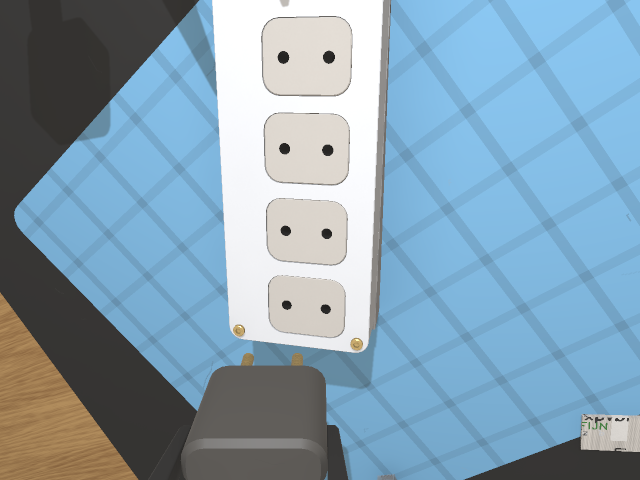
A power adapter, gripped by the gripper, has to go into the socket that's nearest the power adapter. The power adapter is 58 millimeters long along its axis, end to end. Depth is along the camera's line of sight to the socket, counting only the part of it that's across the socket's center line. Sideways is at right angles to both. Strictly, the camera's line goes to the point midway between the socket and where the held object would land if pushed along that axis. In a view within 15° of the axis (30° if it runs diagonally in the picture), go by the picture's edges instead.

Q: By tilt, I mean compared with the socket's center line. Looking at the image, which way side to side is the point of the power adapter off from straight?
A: Left
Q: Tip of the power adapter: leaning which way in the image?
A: Left
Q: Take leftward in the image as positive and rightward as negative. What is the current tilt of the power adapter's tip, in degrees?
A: 11.0°
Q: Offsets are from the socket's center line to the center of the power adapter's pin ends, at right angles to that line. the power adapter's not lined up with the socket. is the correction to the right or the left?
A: to the right
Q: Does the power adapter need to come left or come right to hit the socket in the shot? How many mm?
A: Right, 1.4 mm
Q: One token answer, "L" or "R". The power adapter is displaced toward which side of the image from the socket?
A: L
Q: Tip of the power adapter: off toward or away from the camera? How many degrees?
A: Away, 5.9°
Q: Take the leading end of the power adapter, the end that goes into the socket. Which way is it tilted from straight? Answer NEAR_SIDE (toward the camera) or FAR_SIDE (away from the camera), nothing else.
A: FAR_SIDE
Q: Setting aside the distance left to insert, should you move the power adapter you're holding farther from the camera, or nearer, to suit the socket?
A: Nearer
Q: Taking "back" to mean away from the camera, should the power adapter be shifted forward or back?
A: forward
